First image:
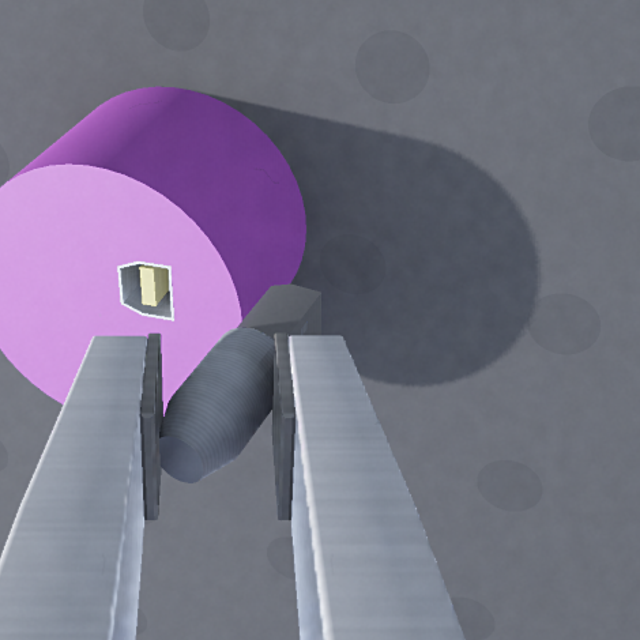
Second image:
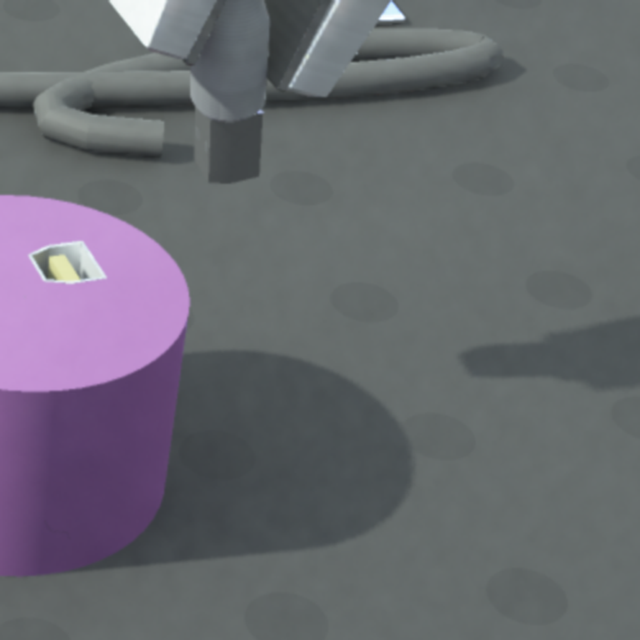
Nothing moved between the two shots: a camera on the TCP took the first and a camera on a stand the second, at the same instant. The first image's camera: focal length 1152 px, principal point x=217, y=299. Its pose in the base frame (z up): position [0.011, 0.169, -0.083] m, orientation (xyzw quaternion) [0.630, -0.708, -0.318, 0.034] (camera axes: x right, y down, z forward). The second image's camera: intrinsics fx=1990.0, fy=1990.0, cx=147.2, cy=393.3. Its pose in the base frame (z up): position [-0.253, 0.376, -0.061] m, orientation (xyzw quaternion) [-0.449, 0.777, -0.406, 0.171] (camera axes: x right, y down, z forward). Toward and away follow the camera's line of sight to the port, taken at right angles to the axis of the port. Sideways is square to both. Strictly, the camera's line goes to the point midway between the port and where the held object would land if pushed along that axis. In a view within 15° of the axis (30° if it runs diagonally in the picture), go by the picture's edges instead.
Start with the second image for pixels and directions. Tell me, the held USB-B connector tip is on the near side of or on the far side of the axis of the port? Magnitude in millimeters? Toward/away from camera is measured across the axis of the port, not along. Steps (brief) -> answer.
The second image: tip at x=225, y=166, port at x=65, y=263
The first image: tip at x=297, y=308, port at x=145, y=289
Let g be the gap along the axis, d the offset away from the second image's camera, and s the offset to the right in the second image
s ≈ 20.7 mm
In the second image it looks 15.9 mm out along the axis: 0.83 g + 0.56 d - 0.03 s = 15.9
In the first image it looks -10.8 mm out along the axis: 0.63 g - 0.76 d - 0.15 s = -10.8
Solving: g = 8.4 mm, d = 17.1 mm
Answer: 17.1 mm to the far side
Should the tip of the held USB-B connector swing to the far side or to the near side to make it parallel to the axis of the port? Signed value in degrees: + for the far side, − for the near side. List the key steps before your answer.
Tip at x=225, y=166
20 mm back along its center line: x=229, y=52
If it were straight, that would be at x=243, y=41
The difference has a component of 10.1 px to the near side
At about 3.46 px/mm, that's 10.1 / 3.46 = 2.9 mm
Its back end leans asin(2.9 / 20) = 8° that way, so its tip points to the far side
Answer: -8
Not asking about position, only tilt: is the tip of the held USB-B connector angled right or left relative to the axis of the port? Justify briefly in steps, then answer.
Tip at x=225, y=166
20 mm back along its center line: x=229, y=52
If it were straight, that would be at x=243, y=41
The difference has a component of 12.7 px left
At about 7.34 px/mm, that's 12.7 / 7.34 = 1.7 mm
Its back end leans asin(1.7 / 20) = 5° that way, so its tip points right
Answer: Right
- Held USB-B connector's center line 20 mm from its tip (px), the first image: x=226, y=399
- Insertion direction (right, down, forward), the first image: [0.35, -0.49, 0.80]
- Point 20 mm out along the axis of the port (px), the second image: x=76, y=139
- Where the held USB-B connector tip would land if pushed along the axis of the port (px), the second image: x=218, y=215
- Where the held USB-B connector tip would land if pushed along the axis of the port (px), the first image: x=314, y=278
